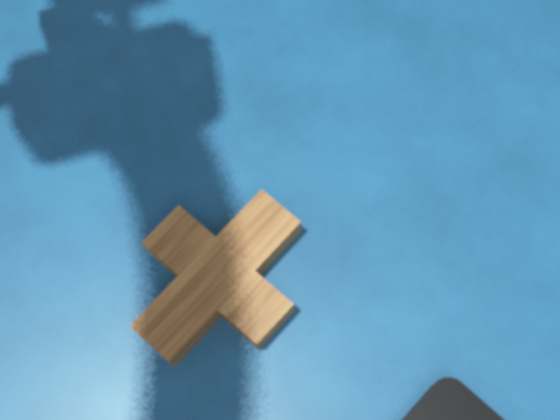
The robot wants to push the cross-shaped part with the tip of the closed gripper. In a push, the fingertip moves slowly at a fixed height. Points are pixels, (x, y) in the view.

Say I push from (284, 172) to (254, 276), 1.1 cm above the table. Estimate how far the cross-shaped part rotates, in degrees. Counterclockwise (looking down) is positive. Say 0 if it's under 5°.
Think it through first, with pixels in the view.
In the view, it goes mostly down.
The center of mass is at (218, 277).
The push's line passes right of the center of mass.
Pushing down, right of the center of mass, turns it clockwise.
Answer: -26
